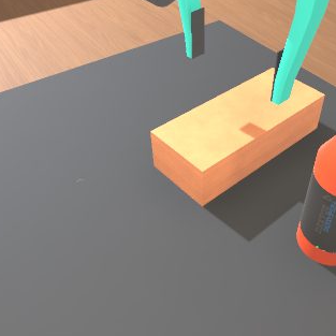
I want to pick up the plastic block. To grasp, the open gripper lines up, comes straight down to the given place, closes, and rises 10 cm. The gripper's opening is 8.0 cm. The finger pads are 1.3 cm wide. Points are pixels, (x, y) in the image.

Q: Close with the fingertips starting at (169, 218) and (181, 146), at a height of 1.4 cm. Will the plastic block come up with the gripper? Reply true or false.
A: false
